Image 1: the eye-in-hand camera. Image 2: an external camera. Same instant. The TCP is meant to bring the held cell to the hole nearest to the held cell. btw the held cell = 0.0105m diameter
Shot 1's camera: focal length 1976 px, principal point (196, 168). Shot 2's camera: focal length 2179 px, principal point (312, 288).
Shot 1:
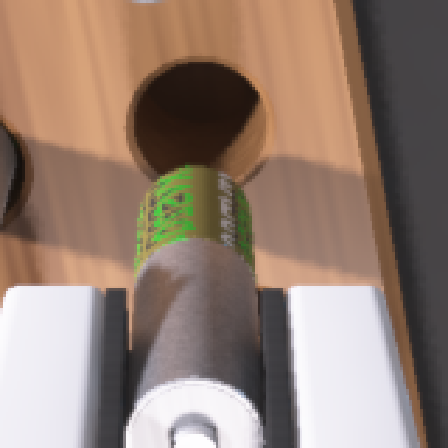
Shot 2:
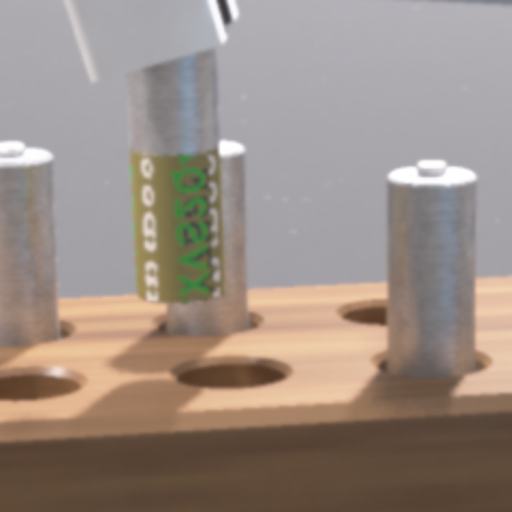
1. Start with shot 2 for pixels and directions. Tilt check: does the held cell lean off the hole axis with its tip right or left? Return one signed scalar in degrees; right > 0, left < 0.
1
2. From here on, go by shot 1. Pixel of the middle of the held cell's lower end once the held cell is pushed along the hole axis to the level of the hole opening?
(195, 183)
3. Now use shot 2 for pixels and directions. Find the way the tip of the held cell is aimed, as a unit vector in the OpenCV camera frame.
[0.03, 0.97, 0.24]
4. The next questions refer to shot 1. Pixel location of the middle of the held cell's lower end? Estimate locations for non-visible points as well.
(195, 217)
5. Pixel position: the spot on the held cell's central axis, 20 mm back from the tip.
(195, 306)
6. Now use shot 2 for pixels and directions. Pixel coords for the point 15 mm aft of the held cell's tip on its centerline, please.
(176, 169)
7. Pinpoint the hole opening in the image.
(231, 371)
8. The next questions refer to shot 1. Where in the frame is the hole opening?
(200, 127)
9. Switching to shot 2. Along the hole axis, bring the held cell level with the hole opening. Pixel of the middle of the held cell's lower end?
(183, 370)
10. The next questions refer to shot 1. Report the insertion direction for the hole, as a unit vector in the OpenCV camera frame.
[0.00, -0.34, 0.94]
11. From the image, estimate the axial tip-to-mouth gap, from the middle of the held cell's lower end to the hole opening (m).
0.0092
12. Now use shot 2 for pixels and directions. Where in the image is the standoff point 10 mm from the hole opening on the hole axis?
(229, 289)
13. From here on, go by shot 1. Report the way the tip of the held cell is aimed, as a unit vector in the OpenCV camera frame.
[0.00, -0.35, 0.94]
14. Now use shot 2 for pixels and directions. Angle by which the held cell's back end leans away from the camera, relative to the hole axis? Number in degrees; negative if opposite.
0
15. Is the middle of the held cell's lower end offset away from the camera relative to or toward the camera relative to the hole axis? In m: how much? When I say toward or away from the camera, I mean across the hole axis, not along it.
0.0010 m away
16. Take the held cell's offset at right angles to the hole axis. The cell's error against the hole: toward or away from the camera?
Away
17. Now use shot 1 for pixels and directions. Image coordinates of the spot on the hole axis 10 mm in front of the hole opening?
(201, 162)
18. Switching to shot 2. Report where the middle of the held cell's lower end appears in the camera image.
(181, 295)
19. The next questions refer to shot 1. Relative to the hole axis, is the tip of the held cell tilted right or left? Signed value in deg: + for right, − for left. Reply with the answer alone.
0
